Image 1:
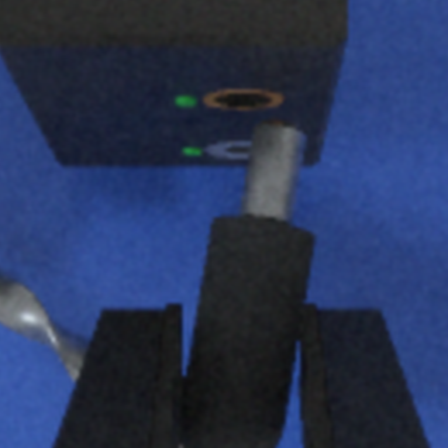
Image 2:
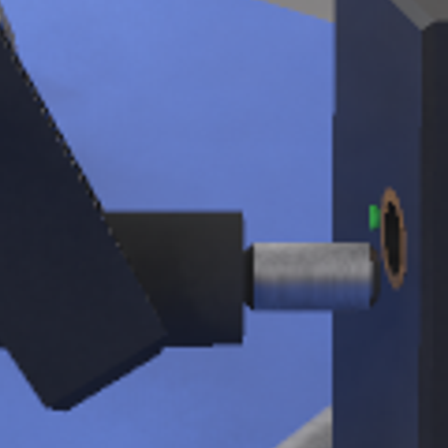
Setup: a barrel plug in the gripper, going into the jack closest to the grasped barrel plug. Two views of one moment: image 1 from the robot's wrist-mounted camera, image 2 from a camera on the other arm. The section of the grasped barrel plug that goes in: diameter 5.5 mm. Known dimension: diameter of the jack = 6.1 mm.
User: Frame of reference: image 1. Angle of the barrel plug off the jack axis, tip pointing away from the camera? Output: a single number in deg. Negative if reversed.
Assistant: 1
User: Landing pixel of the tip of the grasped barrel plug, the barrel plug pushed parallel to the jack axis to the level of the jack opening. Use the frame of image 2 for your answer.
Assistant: (405, 273)
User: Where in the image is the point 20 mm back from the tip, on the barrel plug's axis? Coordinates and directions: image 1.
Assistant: (249, 315)
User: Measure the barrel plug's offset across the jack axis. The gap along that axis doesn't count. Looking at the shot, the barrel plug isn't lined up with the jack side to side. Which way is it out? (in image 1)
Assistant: Right
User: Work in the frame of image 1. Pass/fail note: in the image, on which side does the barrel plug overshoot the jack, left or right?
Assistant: Right
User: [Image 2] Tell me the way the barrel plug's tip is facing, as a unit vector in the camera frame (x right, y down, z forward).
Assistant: [0.99, 0.01, 0.11]
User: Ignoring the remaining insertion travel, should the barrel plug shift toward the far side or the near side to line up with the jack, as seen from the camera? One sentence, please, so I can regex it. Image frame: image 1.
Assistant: It should shift toward the near side.
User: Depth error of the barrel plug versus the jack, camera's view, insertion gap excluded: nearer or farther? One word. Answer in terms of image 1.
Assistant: farther
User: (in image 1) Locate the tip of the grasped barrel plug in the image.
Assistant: (281, 124)
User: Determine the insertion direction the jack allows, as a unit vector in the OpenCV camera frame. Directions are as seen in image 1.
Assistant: [0.00, -1.00, 0.10]
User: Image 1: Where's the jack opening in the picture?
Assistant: (243, 99)
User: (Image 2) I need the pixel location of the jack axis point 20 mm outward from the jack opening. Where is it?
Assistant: (152, 257)
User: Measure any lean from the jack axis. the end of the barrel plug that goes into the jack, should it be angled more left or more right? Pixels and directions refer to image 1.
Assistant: left
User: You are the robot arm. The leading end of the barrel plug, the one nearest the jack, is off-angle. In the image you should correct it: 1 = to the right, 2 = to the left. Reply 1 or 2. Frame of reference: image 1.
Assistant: 2
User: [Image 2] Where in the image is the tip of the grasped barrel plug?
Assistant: (378, 276)
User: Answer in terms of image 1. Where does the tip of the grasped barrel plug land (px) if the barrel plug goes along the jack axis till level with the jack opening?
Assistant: (281, 103)
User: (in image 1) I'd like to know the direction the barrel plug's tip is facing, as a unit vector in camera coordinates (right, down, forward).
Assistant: [0.16, -0.98, 0.11]
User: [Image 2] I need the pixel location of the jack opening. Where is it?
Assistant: (393, 238)
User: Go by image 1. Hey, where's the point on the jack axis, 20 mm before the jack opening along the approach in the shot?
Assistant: (243, 294)
